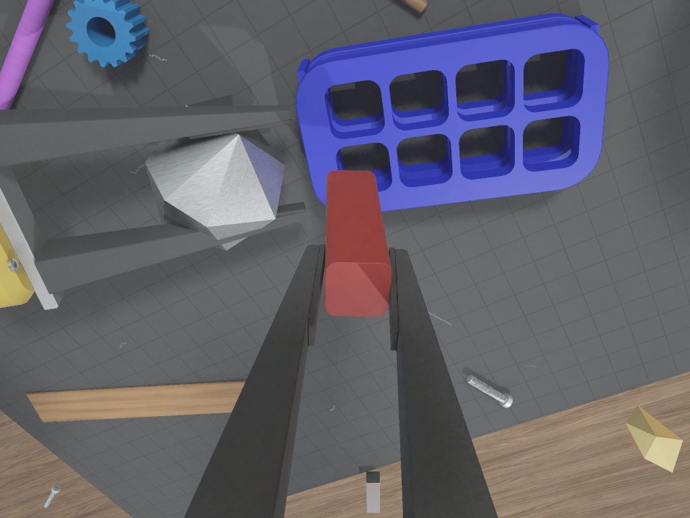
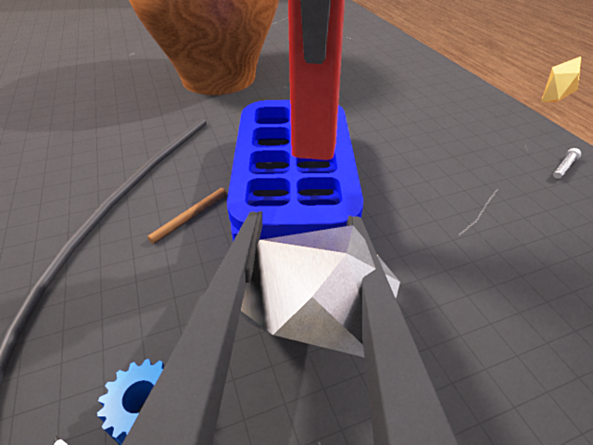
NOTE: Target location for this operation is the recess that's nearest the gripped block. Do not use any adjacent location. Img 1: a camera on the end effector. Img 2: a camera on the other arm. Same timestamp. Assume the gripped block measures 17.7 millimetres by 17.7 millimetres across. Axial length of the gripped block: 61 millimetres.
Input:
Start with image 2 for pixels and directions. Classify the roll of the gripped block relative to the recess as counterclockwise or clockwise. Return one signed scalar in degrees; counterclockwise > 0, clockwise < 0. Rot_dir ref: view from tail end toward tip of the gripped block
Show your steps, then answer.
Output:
Across its tip, its midline runs from [293, 146] to [334, 149]
Matched to the recess, that would run from [293, 148] to [334, 147]
So it's rolled about 11° clockwise
Final answer: -11

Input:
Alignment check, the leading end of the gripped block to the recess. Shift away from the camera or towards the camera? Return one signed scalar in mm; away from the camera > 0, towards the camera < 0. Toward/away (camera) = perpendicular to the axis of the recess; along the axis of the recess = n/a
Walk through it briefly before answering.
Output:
Image 2: tip at [314, 148], recess at [318, 190]
Image 1: tip at [350, 193], recess at [364, 169]
Let g be the gap along the axis, d the offset away from image 2's camera, and s the offset to the right in image 2
s ≈ -2.9 mm
In image 2 it looks 18.0 mm out along the axis: 0.77 g + 0.64 d + 0.01 s = 18.0
In image 1 it looks -4.7 mm across the axis (right is positive): 1.0 d + 0.1 s = -4.7
Solving: g = 27.1 mm, d = -4.4 mm
Final answer: +4.4

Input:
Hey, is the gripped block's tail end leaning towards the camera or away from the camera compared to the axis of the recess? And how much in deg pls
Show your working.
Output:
If it were straight, the gripped block would be seen about 57° from end-on
It's seen about 60° from end-on
Its tail end leans 60 - 57 = 3° away from the camera, so its tip points towards the camera
Final answer: away, 3 degrees
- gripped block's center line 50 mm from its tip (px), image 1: [356, 267]
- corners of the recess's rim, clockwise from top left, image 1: [333, 148], [387, 140], [393, 189], [342, 196]
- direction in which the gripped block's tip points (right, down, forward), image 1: [-0.02, -0.53, 0.85]
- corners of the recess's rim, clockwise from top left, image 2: [296, 177], [339, 176], [343, 205], [297, 205]
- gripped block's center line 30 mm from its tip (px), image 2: [315, 78]
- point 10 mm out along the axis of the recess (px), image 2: [319, 174]
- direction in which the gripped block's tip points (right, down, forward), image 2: [0.01, 0.76, 0.64]
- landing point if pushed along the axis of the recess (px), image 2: [312, 196]
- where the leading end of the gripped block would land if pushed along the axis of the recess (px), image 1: [352, 163]
